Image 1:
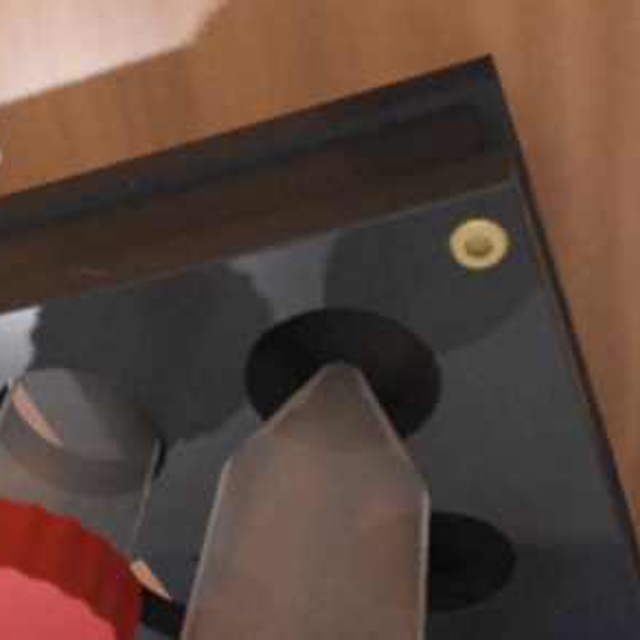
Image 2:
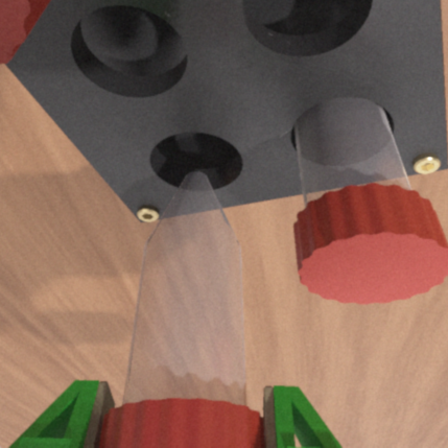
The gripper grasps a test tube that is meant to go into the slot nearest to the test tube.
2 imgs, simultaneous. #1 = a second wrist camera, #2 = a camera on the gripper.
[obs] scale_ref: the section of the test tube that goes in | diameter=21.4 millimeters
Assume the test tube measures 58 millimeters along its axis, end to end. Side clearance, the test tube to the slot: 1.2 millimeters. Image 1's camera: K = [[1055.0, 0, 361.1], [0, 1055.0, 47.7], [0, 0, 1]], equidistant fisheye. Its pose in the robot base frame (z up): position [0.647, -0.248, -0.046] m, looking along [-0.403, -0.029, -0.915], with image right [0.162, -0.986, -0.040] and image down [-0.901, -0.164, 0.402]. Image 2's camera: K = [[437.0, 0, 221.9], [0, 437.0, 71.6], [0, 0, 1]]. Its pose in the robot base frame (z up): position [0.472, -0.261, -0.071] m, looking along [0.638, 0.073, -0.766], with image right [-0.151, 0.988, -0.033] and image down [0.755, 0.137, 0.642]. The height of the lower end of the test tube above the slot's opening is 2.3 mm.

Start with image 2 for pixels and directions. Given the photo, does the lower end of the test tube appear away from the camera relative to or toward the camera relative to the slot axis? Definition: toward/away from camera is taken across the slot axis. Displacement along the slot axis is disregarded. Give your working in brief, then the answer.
Image 2: tip at (196, 177), slot at (196, 163)
Image 1: tip at (340, 380), slot at (342, 384)
Let g be the gap along the axis, d the offset away from image 2's camera, and s the offset to the right in image 2
s ≈ 0.4 mm
In image 2 it looks 3.5 mm out along the axis: 0.79 g + 0.62 d = 3.5
In image 1 it looks -0.6 mm out along the axis: 0.67 g - 0.74 d - 0.03 s = -0.6
Solving: g = 2.2 mm, d = 2.8 mm
So: Away
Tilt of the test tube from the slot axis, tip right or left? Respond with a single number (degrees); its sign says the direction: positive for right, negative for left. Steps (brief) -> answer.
Tip at (196, 177)
50 mm back along its center line: (183, 427)
If it were straight, that would be at (173, 426)
The difference has a component of 10.8 px right
At about 6.0 px/mm, that's 10.8 / 6.0 = 1.8 mm
Its tail end leans asin(1.8 / 50) = 2° that way, so its tip points left
So: -2
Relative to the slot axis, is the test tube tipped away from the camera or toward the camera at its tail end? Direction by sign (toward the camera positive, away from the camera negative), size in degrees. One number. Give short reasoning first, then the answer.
Tip at (196, 177)
50 mm back along its center line: (183, 427)
If it were straight, that would be at (173, 426)
The difference has a component of 0.3 px away from the camera
At about 1.45 px/mm, that's 0.3 / 1.45 = 0.2 mm
Its tail end leans asin(0.2 / 50) = 0° that way
So: 0
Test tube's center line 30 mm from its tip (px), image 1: (311, 582)
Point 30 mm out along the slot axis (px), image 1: (325, 583)
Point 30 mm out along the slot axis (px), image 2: (184, 283)
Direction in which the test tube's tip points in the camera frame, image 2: [0.00, -0.65, 0.76]
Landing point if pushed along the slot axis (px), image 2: (197, 170)
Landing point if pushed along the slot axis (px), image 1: (341, 367)
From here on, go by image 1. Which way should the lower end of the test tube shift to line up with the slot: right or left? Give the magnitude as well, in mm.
Right, 0.3 mm
